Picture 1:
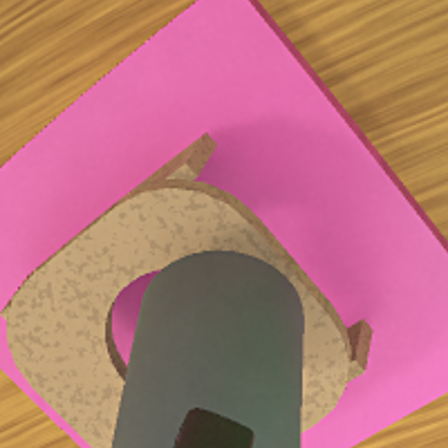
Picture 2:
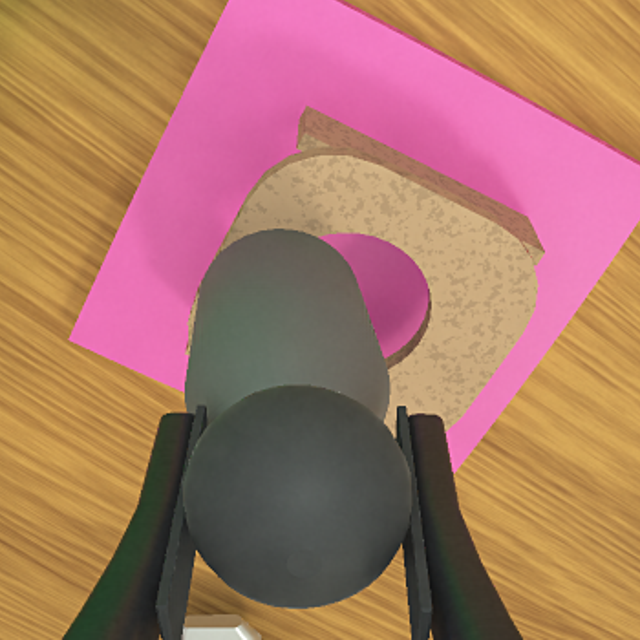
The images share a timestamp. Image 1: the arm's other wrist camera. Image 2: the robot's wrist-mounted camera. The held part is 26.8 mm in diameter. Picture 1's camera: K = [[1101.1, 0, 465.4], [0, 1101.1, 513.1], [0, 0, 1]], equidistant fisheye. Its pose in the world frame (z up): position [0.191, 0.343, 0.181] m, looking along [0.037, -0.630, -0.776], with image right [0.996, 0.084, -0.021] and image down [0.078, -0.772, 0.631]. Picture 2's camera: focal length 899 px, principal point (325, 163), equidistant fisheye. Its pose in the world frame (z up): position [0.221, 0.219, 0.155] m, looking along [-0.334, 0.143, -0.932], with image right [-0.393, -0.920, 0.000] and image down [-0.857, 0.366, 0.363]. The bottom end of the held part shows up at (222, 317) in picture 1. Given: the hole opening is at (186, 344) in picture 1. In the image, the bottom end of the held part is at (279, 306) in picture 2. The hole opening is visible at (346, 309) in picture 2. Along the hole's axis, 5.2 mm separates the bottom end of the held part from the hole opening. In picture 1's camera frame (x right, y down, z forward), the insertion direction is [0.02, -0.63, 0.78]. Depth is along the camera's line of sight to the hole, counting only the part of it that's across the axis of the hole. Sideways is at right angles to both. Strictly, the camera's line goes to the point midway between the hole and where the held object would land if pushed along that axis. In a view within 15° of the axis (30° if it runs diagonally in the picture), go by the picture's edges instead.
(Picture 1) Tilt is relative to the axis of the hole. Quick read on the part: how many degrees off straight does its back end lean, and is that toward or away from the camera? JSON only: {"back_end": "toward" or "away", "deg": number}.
{"back_end": "away", "deg": 5}
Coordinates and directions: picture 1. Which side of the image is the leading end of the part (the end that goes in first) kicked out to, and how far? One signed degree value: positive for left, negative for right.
10°
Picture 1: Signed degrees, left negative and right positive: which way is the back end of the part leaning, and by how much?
+10°
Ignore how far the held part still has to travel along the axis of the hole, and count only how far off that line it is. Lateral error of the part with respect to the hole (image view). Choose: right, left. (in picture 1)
Right
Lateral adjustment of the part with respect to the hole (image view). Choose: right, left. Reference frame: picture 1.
Left
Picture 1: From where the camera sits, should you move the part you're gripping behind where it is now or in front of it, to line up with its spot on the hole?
Behind
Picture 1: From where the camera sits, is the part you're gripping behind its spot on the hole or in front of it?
In front
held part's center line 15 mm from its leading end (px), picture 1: (214, 377)
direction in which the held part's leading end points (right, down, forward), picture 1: [-0.09, -0.74, 0.67]
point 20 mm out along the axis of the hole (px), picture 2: (348, 376)
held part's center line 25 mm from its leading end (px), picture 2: (285, 370)
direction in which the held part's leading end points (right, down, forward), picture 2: [-0.08, -0.20, 0.98]
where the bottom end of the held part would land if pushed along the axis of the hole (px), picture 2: (280, 290)
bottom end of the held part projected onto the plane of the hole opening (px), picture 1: (228, 301)
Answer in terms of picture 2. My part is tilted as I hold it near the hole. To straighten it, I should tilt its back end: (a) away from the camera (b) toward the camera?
a
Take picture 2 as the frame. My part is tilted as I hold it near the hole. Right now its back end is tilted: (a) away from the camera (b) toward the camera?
b
